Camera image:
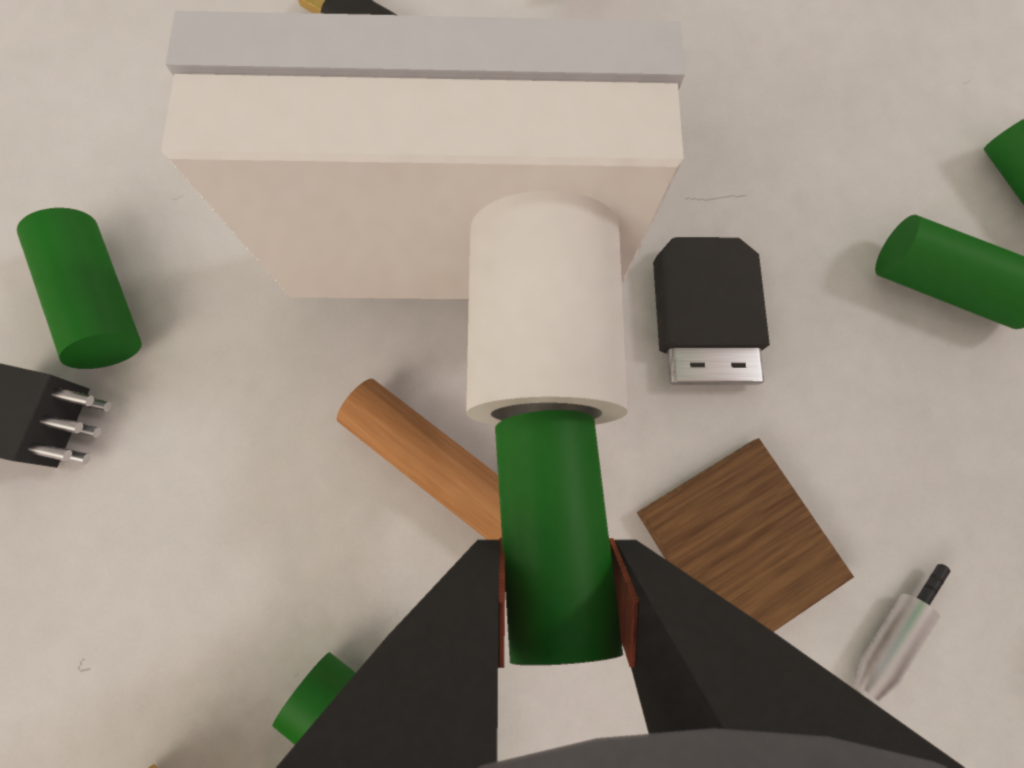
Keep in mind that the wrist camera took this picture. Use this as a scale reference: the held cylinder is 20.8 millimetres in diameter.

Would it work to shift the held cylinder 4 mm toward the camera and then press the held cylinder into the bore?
No. Tilt the held cylinder's tail end 4 degrees left and 5 degrees away from the camera, pivoting on its tip. Then make that move, and slide it straight in.

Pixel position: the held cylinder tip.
x=544, y=425

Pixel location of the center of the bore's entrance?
x=546, y=414

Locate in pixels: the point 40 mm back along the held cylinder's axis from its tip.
x=563, y=632

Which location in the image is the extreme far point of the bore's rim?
x=546, y=424

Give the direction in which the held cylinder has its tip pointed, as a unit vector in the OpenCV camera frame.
[-0.07, -0.94, 0.34]

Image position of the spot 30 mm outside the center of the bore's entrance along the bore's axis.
x=548, y=569

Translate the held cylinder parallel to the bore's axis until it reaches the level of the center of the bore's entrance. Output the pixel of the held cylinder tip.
x=544, y=418

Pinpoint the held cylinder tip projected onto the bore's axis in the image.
x=546, y=421

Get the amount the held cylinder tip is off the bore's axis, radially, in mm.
4 mm
